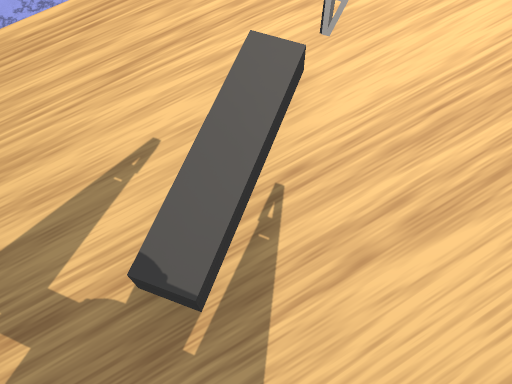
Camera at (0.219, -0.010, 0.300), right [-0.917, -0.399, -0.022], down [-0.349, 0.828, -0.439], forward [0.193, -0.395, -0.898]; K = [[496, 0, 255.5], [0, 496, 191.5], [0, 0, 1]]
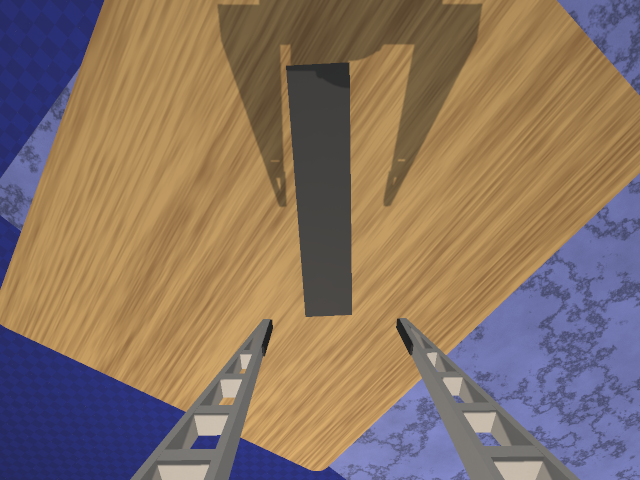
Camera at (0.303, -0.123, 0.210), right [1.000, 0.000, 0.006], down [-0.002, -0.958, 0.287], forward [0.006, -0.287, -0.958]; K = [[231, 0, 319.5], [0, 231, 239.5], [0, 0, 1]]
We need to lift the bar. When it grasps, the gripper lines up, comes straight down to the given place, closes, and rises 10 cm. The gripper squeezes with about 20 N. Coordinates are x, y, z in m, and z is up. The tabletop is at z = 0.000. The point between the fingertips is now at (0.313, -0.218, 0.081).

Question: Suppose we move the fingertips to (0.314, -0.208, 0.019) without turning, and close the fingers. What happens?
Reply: It's held firmly, and lifts cleanly.

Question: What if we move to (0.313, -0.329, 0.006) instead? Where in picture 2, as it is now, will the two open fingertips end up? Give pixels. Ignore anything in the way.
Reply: (291, 367) and (365, 366)

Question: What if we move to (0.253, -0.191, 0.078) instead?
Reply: (175, 285) and (304, 284)

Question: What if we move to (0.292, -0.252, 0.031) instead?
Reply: (261, 321) and (351, 320)

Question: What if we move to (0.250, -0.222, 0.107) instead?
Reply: (148, 360) and (296, 358)
